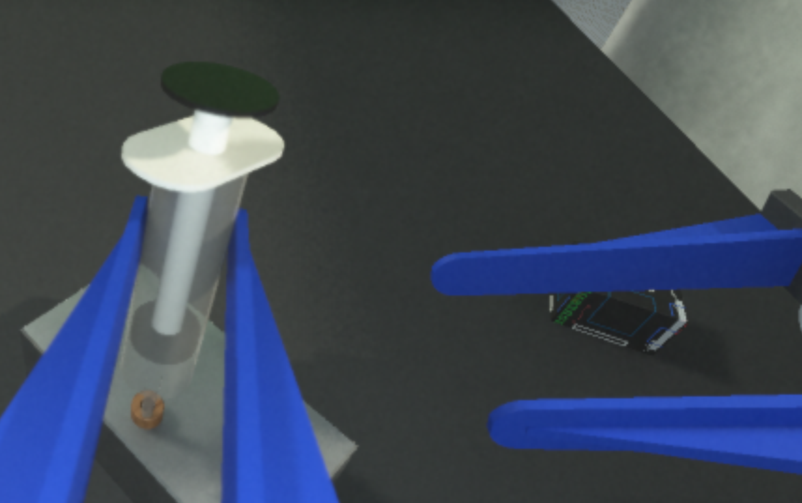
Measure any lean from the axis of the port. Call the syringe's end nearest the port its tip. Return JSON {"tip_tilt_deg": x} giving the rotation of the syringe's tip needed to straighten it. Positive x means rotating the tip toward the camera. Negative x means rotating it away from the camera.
{"tip_tilt_deg": -10}
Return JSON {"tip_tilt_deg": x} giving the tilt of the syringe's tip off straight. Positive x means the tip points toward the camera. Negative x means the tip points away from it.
{"tip_tilt_deg": 10}
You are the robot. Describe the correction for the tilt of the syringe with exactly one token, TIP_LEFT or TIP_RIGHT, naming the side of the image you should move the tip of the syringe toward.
TIP_RIGHT
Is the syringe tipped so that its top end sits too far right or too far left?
right
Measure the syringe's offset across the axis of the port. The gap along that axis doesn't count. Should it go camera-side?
No.
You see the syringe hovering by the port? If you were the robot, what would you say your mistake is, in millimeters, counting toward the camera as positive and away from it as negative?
+3.4 mm
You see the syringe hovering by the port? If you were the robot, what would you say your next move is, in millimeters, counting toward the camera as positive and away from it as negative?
-3.4 mm
